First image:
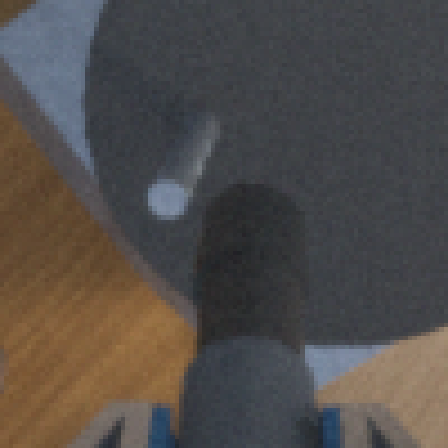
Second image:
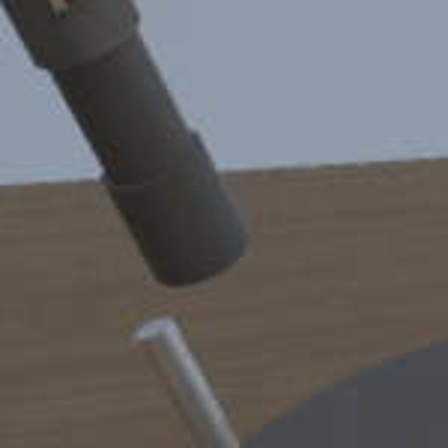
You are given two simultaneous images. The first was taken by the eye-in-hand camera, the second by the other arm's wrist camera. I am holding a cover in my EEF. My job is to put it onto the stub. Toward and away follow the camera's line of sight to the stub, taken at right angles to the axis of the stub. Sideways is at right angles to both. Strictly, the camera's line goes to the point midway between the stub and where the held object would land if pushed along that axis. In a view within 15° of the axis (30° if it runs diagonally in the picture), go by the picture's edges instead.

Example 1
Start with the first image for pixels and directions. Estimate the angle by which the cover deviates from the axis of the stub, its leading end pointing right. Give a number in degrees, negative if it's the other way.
-7

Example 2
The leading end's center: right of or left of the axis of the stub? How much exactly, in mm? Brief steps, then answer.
Leading end at [252, 228], stub at [167, 199]
Gap along the axis ≈ 7.6 mm
Pushed straight on, it lands at [258, 204]
Its miss has a component of 87.6 px right
Scale that way ≈ 8.11 px/mm
Offset = 87.6 / 8.11 = 10.8 mm
=> Right, 10.8 mm

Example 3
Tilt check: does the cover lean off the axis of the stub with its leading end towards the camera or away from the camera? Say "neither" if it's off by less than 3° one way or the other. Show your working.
If it were straight, the cover would be seen about 24° from end-on
It's seen about 31° from end-on
Its tail end leans 31 - 24 = 7° away from the camera, so its leading end points towards the camera
=> Towards
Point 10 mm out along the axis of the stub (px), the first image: [152, 230]
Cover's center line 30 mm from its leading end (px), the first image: [248, 390]
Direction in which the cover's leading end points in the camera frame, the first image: [0.00, -0.33, 0.94]
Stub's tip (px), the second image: [153, 328]
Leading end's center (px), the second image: [202, 256]
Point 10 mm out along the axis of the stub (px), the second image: [115, 259]
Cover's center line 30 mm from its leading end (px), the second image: [86, 38]
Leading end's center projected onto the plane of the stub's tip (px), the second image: [230, 309]

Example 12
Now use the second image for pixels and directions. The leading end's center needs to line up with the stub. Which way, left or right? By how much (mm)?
Left, 9.3 mm
